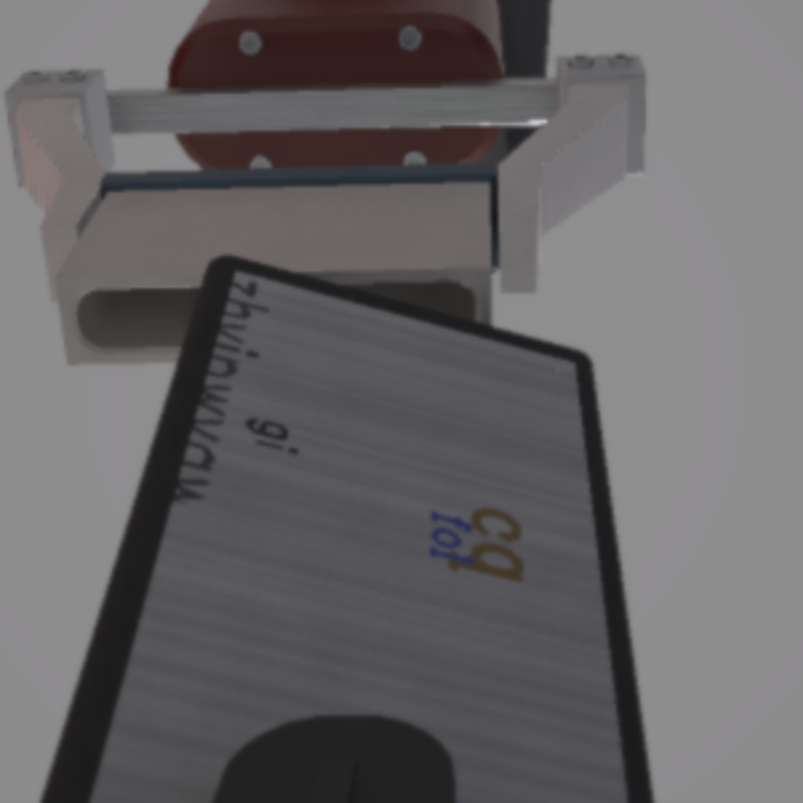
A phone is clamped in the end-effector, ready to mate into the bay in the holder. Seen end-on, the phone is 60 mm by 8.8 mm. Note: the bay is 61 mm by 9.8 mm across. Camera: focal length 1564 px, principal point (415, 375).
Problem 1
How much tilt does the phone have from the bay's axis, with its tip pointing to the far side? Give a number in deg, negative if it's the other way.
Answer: -5
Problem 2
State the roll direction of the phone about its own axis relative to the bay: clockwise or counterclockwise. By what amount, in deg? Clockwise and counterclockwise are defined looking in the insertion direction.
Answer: clockwise, 19°
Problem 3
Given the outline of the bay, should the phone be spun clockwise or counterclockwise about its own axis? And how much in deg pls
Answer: counterclockwise, 19°
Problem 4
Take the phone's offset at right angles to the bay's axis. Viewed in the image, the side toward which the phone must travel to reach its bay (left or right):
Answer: Left
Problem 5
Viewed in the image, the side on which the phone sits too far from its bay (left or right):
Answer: Right
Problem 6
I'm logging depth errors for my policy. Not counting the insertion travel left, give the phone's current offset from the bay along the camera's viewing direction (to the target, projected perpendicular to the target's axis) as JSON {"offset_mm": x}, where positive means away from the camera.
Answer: {"offset_mm": -4.0}
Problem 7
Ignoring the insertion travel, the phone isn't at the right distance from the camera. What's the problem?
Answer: It's too close to the camera.
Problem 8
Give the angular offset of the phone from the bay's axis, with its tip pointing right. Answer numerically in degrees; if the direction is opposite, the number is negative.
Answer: -1
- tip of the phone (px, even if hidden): (400, 326)
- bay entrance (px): (275, 317)
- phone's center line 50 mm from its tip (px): (386, 525)
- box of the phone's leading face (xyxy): [210, 259, 587, 390]
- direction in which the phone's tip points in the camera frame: [0.03, -0.51, 0.86]
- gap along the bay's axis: 0.0034 m
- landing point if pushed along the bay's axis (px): (401, 317)
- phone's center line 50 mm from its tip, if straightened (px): (383, 495)
